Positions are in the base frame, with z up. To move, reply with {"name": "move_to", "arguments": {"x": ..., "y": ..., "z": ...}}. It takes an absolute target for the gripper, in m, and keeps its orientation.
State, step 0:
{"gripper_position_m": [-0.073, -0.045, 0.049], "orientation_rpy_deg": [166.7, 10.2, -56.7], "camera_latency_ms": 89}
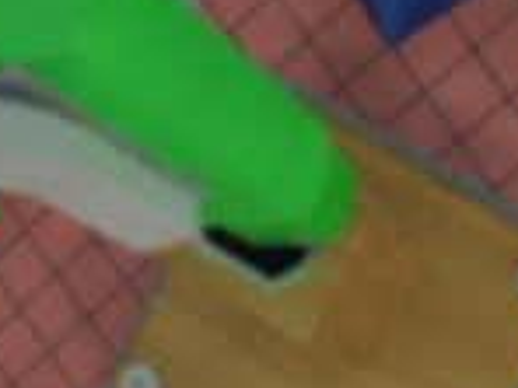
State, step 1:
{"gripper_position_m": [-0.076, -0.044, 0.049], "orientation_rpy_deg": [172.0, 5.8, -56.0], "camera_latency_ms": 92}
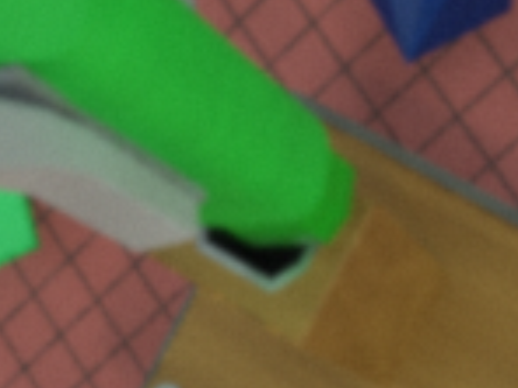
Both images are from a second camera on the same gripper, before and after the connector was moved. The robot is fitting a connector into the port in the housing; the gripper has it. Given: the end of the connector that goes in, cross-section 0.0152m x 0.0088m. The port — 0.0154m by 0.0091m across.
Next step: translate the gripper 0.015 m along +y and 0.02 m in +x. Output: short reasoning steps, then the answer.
Now at [-0.076, -0.044, 0.049]
Move by [0.020, 0.015, 0.000]
x: -0.076 + 0.020 = -0.056
y: -0.044 + 0.015 = -0.029
z: 0.049 + 0.000 = 0.049
=> {"name": "move_to", "arguments": {"x": -0.056, "y": -0.029, "z": 0.049}}

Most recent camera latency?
92 ms
